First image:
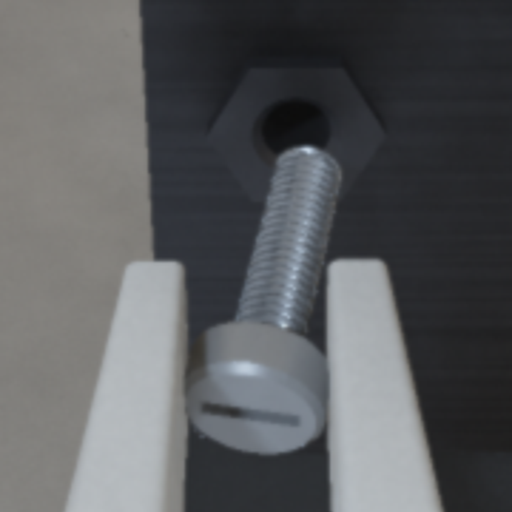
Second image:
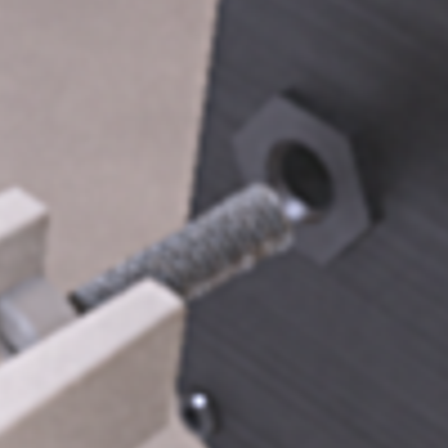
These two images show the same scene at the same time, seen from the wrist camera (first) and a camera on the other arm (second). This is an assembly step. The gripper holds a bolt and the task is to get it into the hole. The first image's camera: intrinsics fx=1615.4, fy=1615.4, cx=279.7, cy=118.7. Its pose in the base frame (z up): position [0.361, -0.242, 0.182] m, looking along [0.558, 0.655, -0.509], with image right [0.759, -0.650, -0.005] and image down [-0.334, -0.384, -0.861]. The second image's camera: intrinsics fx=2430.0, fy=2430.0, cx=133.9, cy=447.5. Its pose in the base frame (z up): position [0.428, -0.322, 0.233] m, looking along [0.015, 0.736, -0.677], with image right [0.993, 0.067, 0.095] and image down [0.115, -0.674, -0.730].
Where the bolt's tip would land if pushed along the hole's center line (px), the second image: [308, 193]
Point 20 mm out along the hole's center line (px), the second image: [142, 273]
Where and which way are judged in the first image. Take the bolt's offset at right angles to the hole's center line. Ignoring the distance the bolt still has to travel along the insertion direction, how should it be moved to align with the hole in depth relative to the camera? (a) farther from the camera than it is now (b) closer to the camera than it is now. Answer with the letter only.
b
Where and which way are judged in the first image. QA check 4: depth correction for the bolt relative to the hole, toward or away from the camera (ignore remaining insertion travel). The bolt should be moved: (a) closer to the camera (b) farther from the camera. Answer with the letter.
a
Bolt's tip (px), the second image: [273, 213]
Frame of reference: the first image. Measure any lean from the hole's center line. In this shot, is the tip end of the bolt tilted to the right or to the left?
It's tilted to the right.
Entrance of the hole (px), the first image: [296, 136]
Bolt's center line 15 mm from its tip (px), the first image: [277, 301]
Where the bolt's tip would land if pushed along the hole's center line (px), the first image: [308, 142]
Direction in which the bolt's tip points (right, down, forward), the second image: [0.82, -0.49, 0.29]
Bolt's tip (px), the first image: [309, 169]
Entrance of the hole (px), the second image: [300, 181]
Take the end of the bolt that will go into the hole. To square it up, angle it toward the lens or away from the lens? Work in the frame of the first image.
Away from the lens
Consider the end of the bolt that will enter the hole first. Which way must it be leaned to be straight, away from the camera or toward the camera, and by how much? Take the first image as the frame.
Away from the camera, 14°
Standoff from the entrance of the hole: 4.6 mm
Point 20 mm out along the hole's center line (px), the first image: [300, 267]
